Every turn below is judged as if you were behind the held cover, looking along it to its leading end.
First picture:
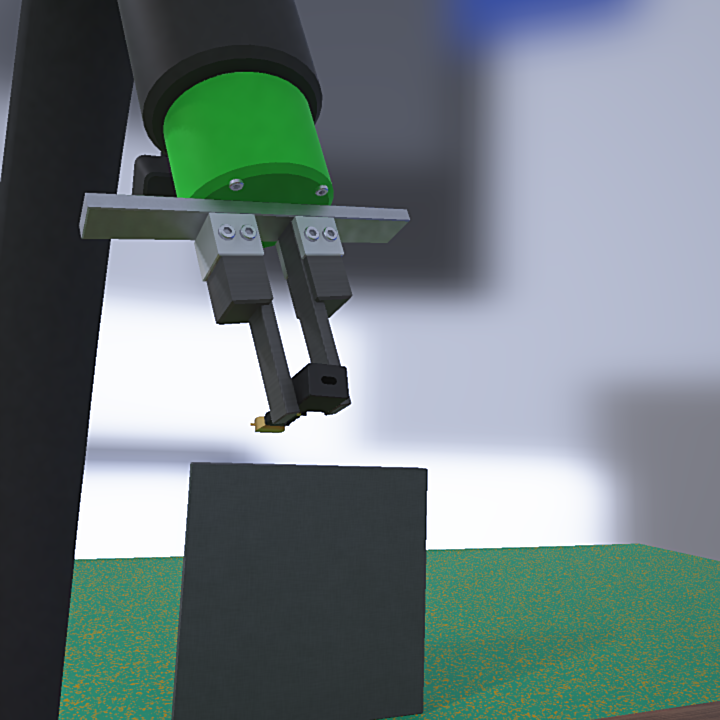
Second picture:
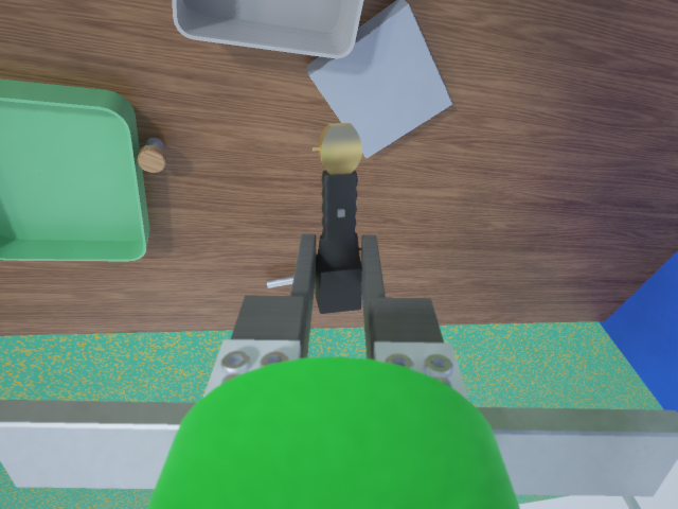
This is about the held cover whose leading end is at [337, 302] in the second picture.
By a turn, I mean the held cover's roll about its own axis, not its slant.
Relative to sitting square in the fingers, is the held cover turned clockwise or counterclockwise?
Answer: Counterclockwise
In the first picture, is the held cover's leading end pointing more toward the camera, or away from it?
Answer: Toward
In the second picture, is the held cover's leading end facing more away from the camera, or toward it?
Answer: Away
